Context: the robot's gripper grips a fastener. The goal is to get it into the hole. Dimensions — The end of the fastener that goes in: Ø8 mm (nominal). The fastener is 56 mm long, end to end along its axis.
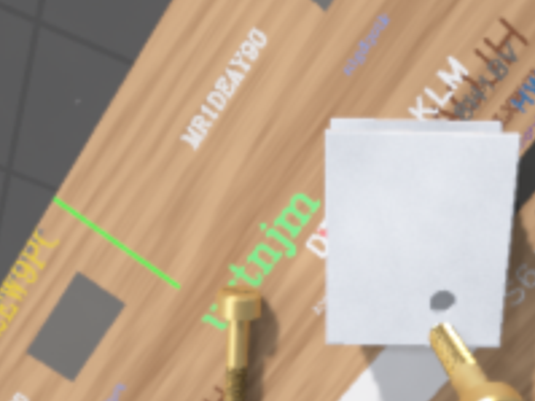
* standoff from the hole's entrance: 24.8 mm
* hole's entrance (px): (443,303)
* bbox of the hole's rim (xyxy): [429, 290, 456, 315]
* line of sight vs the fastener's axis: 24 degrees
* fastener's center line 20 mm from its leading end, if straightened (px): (448,364)

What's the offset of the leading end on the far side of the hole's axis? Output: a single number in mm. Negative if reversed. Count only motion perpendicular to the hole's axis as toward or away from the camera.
0.4

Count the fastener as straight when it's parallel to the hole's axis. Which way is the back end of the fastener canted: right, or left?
It's canted right.

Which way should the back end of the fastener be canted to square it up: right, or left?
It should be canted left.
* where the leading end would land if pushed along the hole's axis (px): (435,306)
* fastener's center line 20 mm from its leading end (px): (458,363)
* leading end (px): (441,335)
